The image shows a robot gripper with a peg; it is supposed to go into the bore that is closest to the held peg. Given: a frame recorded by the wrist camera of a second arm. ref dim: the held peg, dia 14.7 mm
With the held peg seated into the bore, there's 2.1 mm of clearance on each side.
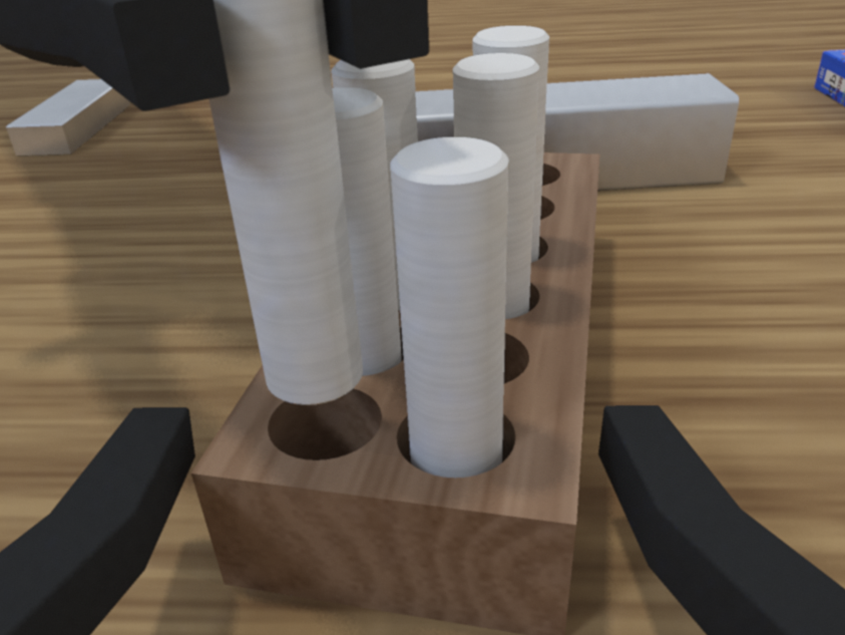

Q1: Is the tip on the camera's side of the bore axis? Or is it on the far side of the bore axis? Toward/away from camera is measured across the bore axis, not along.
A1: camera's side
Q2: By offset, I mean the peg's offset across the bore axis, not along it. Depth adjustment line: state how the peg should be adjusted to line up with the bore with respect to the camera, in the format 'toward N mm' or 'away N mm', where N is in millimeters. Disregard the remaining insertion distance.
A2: away 3 mm
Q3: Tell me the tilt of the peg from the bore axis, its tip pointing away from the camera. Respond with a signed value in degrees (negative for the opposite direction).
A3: 0
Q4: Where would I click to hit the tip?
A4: (315, 378)
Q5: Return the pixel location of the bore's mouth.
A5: (324, 420)
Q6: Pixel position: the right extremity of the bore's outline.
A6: (381, 411)
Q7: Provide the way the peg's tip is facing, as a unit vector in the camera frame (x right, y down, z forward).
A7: [0.05, 0.82, 0.57]
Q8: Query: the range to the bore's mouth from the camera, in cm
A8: 12.5 cm
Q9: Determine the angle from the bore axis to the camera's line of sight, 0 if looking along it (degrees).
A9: 51 deg
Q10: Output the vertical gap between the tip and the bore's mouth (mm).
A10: 11 mm
